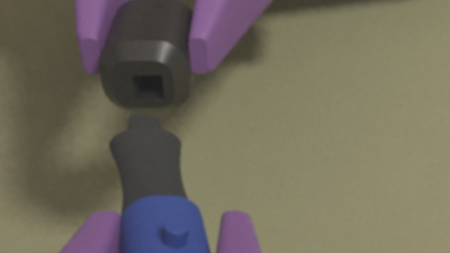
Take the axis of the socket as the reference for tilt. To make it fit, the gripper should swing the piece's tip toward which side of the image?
Right

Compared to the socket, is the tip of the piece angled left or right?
Left.

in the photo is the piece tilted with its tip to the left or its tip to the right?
left

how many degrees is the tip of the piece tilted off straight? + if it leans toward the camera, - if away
-6°

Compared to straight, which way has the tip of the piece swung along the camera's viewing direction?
Away from the camera

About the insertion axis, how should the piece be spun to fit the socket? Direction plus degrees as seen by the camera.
CCW 13°

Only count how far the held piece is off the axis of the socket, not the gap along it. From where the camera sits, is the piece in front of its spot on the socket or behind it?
in front

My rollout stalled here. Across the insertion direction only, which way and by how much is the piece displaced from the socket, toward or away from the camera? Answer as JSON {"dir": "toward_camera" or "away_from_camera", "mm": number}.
{"dir": "toward_camera", "mm": 5.6}

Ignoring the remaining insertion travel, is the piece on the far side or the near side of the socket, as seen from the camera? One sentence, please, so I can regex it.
It is on the near side.
